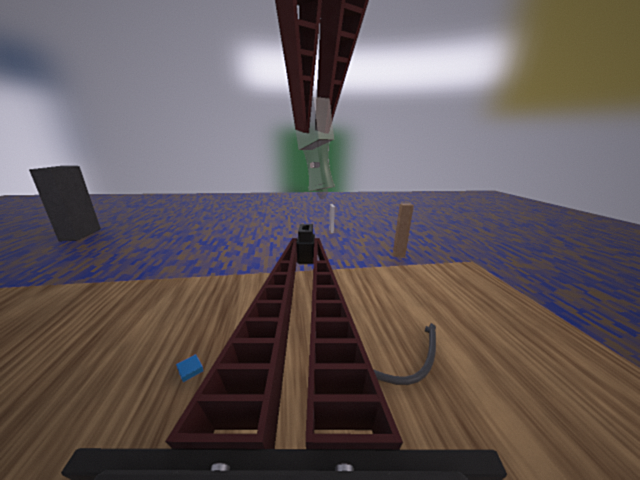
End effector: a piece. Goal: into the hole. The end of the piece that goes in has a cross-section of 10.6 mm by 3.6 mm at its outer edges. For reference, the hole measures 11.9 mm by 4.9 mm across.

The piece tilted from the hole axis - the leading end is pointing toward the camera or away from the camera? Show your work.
If it were straight, the piece would be seen about 77° from end-on
It's seen about 90° from end-on
Its back end leans 90 - 77 = 13° away from the camera, so its leading end points toward the camera
Final answer: Toward
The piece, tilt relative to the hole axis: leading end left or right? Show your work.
Leading end at [322, 198]
50 mm back along its center line: [312, 119]
If it were straight, that would be at [322, 114]
The difference has a component of 10.2 px left
At about 1.64 px/mm, that's 10.2 / 1.64 = 6.2 mm
Its back end leans asin(6.2 / 50) = 7° that way, so its leading end points right
Final answer: Right
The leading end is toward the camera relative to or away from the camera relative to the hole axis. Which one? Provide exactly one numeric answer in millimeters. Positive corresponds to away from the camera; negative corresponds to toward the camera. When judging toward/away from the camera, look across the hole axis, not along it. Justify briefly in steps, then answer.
Leading end at [322, 198], hole at [305, 227]
Gap along the axis ≈ 20.0 mm
Pushed straight in, it lands at [322, 227]
Its miss has a component of 0.3 px away from the camera
Scale that way ≈ 0.47 px/mm
Offset = 0.3 / 0.47 = 0.6 mm
Final answer: +0.6
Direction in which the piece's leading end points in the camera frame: [0.13, 0.98, 0.16]
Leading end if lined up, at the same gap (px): [304, 199]
